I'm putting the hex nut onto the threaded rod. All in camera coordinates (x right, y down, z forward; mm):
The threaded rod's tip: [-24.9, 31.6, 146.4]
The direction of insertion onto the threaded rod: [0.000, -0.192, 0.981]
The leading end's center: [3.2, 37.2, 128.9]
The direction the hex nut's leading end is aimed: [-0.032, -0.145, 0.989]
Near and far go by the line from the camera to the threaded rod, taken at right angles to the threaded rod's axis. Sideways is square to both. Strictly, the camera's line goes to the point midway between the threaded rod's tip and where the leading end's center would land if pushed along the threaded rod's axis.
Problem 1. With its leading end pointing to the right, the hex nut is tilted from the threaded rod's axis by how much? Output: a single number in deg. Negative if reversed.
-1
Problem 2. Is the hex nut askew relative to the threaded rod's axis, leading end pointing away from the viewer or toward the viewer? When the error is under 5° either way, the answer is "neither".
neither
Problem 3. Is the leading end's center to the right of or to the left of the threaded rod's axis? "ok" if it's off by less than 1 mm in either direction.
Right
